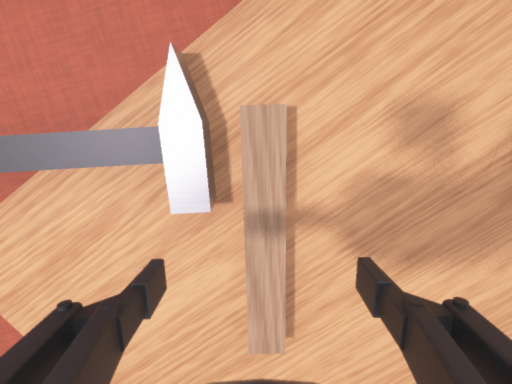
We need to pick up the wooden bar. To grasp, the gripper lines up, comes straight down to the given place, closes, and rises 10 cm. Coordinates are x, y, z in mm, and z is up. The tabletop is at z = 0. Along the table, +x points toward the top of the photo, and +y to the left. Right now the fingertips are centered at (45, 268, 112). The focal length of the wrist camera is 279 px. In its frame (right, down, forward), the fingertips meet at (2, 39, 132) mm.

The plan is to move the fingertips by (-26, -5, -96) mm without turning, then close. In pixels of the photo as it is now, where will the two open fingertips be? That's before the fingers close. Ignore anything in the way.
(211, 242) and (320, 241)

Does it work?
Yes.

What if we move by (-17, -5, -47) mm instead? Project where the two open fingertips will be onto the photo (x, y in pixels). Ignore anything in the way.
(198, 259) and (336, 258)

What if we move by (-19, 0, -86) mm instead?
(202, 238) and (317, 237)

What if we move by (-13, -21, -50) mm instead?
(223, 252) and (360, 251)

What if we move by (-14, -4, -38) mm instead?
(194, 263) and (339, 261)

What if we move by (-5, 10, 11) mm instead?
(136, 296) and (340, 294)

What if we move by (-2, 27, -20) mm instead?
(128, 258) and (292, 257)

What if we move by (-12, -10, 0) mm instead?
(188, 296) and (374, 294)

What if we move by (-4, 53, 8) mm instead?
(44, 291) and (242, 289)
